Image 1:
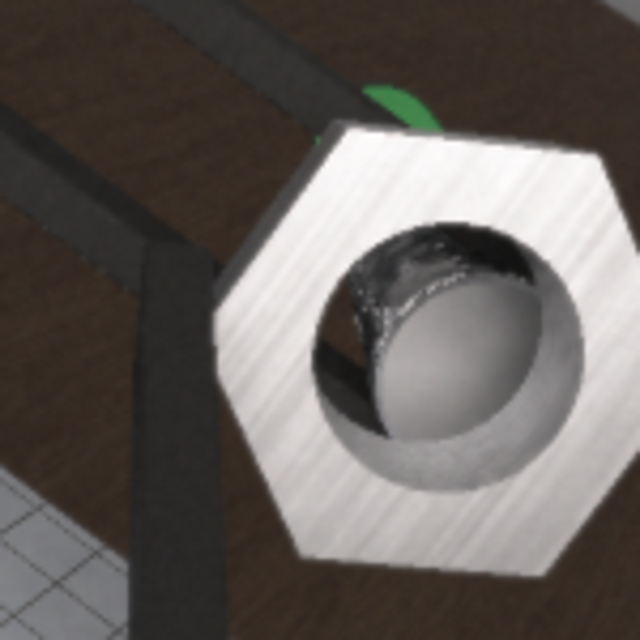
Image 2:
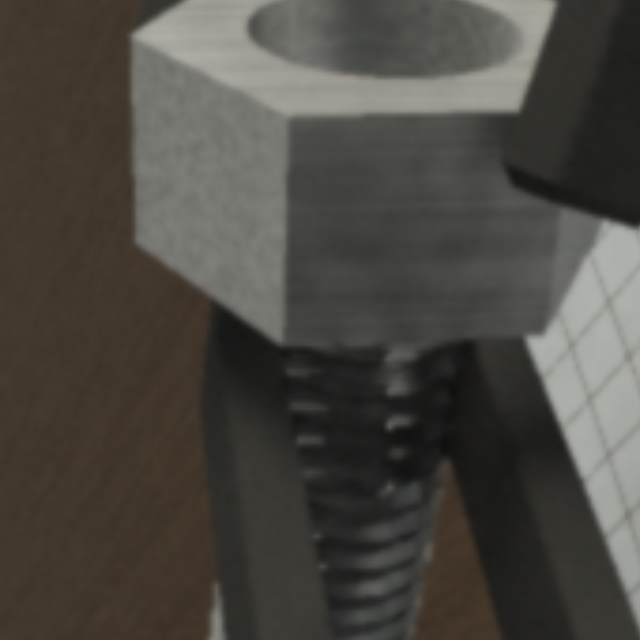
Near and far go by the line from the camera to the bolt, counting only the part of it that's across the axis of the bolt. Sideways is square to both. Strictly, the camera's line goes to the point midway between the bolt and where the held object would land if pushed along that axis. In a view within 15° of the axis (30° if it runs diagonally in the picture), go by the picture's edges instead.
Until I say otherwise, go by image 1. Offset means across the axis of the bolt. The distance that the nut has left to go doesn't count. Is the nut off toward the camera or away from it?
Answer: toward

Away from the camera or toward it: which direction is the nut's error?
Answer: Toward the camera.

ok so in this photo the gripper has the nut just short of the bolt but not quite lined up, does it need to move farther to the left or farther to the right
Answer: farther to the right

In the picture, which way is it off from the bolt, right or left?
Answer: left

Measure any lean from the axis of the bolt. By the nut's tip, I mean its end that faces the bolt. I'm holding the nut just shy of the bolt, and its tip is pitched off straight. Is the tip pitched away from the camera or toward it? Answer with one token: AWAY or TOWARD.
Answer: AWAY

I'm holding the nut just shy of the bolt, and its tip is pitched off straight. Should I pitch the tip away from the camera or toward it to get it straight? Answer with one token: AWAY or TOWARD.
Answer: TOWARD

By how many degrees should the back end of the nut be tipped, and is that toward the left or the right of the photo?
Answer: 3°, toward the left.

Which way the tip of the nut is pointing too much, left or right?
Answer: It points too much to the left.
